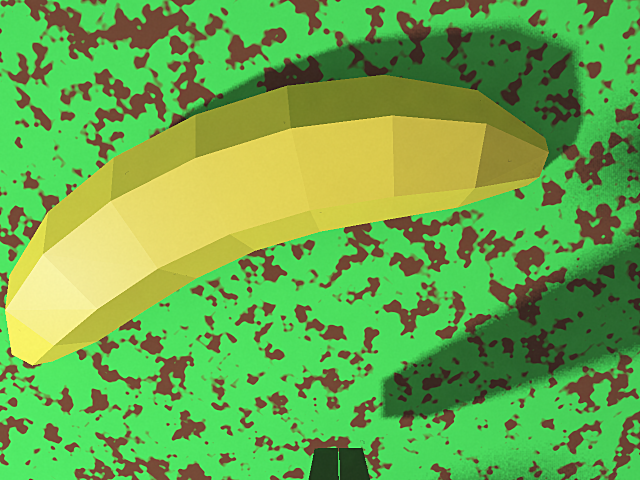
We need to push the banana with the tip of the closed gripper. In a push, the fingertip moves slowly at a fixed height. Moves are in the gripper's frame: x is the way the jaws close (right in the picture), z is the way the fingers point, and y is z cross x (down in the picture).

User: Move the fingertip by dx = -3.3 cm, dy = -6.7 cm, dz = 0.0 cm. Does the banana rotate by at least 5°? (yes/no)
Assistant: yes

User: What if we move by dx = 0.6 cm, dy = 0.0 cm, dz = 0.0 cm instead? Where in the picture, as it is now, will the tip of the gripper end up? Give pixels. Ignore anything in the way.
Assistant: (365, 463)
